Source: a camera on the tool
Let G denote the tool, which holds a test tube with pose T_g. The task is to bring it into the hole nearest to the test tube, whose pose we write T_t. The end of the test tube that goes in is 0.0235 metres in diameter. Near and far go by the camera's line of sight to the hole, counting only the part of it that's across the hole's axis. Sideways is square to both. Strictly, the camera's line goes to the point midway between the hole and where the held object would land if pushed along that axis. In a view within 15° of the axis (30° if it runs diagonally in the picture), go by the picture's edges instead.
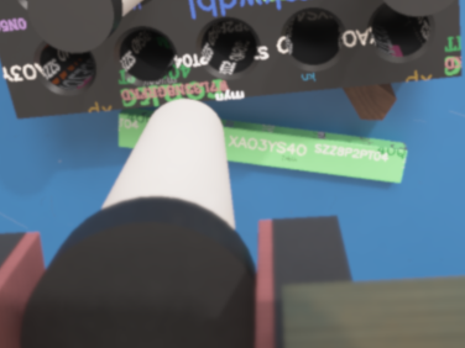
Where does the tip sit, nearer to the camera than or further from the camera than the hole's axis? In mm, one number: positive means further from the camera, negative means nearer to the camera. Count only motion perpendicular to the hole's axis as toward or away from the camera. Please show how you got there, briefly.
Tip at (184, 137), hole at (228, 48)
Gap along the axis ≈ 84.0 mm
Pushed straight in, it lands at (224, 51)
Its miss has a component of 4.0 px further from the camera
Scale that way ≈ 2.16 px/mm
Offset = 4.0 / 2.16 = 1.9 mm
=> +1.9
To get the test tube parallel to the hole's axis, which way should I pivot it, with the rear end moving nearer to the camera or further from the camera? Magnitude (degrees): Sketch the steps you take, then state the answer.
If it were straight, the test tube would be seen about 29° from end-on
It's seen about 12° from end-on
Its rear end leans 29 - 12 = 17° nearer to the camera, so its tip points further from the camera
=> further, 17°
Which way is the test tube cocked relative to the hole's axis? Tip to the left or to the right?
left
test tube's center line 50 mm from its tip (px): (175, 184)
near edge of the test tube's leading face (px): (198, 105)
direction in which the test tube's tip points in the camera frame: [-0.12, -0.09, 0.99]
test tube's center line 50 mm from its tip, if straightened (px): (138, 235)
